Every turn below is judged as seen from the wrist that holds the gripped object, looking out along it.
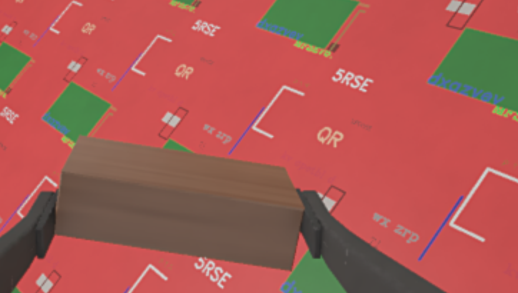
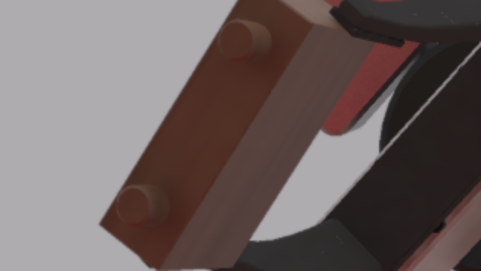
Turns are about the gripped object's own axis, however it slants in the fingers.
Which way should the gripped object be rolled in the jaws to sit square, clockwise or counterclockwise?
Counterclockwise

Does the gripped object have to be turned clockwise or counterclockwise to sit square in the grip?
Counterclockwise
